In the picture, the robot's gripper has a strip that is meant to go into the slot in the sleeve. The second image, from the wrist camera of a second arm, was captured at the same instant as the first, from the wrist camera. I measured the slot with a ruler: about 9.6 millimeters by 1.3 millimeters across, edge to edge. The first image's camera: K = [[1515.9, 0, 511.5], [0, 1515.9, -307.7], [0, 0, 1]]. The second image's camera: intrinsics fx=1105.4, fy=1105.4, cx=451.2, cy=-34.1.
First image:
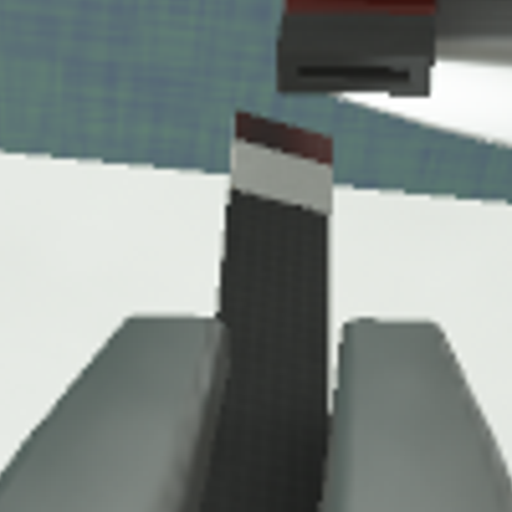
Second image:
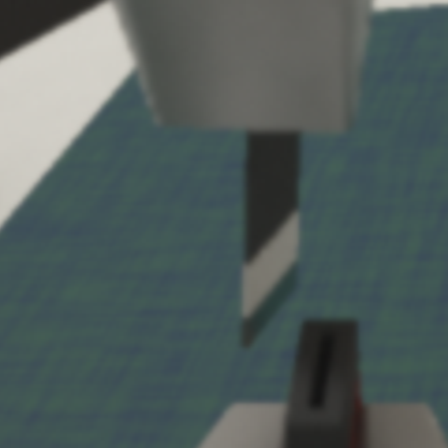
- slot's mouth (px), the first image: (354, 75)
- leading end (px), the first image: (283, 126)
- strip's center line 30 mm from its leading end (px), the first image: (270, 397)
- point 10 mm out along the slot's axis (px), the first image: (344, 159)
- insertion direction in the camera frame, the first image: [-0.01, -0.47, 0.88]
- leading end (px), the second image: (269, 316)
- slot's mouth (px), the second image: (322, 366)
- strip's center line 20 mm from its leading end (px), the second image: (274, 147)
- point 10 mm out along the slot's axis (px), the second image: (317, 276)
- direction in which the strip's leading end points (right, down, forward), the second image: [-0.10, 0.88, 0.46]
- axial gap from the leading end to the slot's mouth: 0.4 mm
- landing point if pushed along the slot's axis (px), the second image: (269, 319)
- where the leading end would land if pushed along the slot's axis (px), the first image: (284, 122)
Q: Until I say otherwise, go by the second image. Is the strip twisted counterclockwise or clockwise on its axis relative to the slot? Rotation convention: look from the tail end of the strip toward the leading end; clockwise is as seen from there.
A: clockwise
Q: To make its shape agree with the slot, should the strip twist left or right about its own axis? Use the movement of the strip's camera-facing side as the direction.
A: right
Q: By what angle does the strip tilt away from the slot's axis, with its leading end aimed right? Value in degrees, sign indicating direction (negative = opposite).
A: -5
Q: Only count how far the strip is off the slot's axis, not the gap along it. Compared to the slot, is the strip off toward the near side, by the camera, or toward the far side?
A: Toward the far side, 7.2 mm.
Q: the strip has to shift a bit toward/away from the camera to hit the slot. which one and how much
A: toward, 7.2 mm
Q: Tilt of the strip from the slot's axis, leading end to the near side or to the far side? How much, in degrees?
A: far side, 6°
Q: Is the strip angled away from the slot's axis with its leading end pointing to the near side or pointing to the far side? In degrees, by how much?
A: far side, 6°
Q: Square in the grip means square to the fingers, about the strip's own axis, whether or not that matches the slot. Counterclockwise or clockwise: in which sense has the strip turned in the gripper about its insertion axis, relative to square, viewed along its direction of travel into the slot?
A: Clockwise
